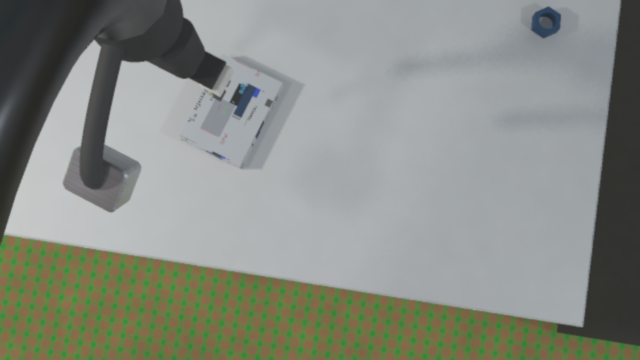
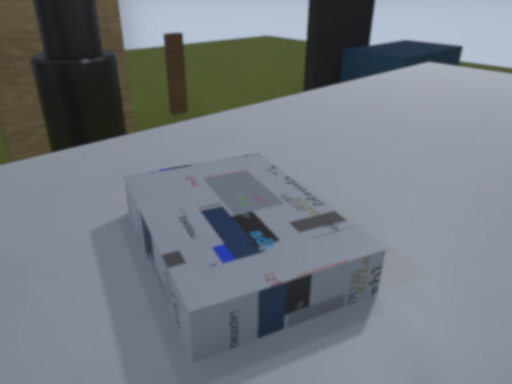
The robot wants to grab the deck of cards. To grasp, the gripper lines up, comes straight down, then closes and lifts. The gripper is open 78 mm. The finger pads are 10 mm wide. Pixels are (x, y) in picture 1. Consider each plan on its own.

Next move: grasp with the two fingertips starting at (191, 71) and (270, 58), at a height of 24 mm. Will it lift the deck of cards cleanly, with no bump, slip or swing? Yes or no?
No

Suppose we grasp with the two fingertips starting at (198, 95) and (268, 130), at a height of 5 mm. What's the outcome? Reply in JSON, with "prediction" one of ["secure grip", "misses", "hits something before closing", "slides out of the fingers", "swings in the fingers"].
{"prediction": "secure grip"}

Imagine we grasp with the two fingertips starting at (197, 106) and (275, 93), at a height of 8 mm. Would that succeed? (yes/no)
no

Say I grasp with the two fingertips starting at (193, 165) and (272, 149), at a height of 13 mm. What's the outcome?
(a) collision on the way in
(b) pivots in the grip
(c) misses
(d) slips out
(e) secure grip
d

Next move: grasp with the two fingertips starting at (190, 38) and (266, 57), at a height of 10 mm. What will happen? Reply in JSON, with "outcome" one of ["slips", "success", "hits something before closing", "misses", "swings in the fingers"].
{"outcome": "misses"}

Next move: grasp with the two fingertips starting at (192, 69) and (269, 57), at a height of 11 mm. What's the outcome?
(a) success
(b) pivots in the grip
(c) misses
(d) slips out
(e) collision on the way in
d

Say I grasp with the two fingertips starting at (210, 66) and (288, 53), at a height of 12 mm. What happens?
It slips out as the fingers close.

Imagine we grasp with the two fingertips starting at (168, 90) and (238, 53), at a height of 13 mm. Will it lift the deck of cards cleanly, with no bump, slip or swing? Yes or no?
No

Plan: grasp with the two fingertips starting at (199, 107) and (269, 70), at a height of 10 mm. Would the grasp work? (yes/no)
no
